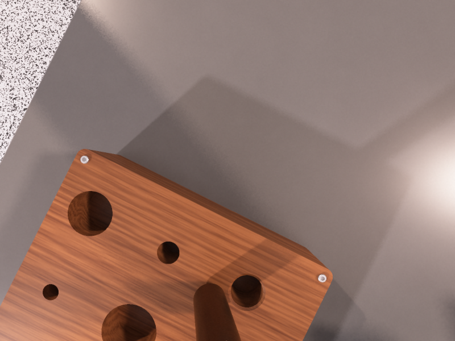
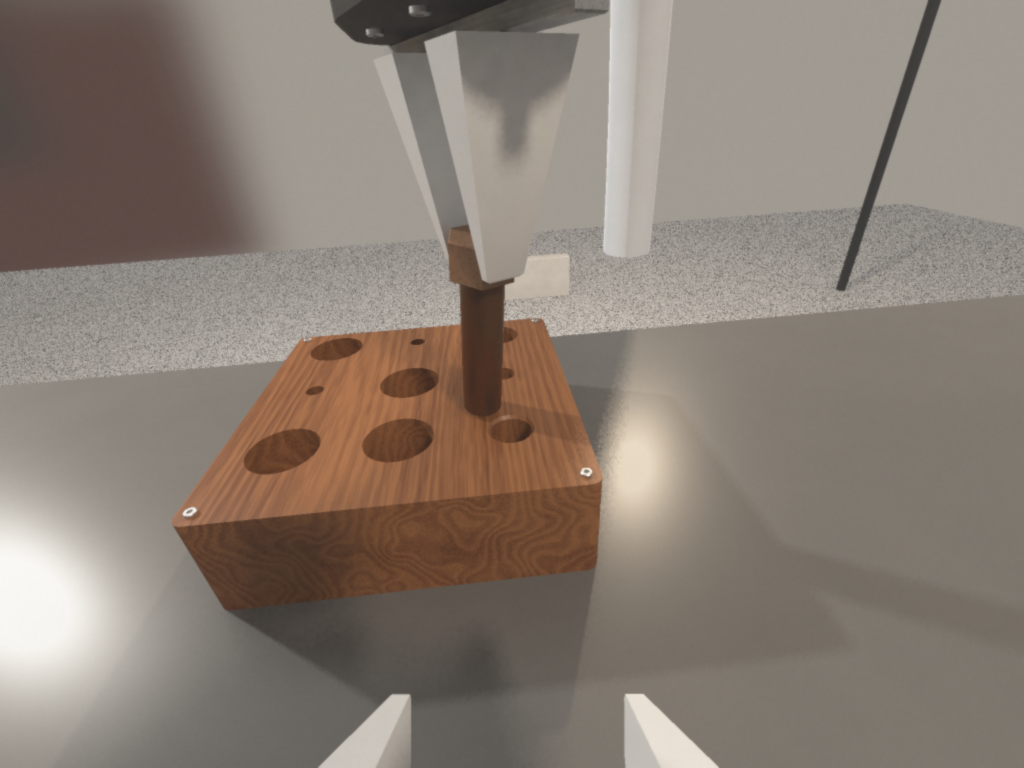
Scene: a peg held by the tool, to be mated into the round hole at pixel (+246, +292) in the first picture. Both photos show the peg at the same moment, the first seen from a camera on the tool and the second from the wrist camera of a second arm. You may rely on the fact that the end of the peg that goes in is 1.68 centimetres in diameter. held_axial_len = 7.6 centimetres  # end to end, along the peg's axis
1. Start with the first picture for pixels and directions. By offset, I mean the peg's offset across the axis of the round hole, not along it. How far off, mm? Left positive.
19.6 mm
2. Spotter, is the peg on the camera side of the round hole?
No
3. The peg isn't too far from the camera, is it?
Yes, it is.
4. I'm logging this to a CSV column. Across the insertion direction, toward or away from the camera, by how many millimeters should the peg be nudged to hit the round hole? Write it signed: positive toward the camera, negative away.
2.8
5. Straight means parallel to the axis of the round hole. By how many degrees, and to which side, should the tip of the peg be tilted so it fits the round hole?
9° to the right
